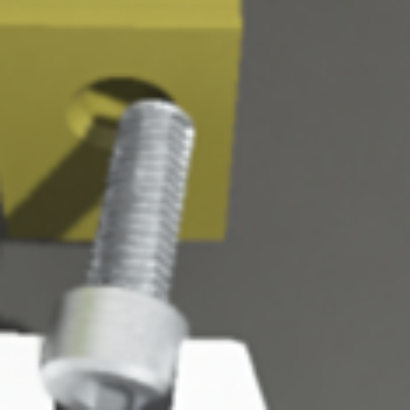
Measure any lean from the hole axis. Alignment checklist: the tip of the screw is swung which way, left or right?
right
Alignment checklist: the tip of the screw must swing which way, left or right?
left
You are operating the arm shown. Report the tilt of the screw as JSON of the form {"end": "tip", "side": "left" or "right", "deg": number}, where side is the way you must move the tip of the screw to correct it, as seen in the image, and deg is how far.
{"end": "tip", "side": "left", "deg": 8}
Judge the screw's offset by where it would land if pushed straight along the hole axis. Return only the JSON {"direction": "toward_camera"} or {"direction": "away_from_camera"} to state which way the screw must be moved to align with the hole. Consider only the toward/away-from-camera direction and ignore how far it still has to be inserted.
{"direction": "away_from_camera"}
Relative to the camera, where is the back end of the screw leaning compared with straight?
Away from the camera
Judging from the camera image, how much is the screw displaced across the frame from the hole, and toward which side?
5 mm toward the right
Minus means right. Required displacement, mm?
5 mm
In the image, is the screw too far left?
No
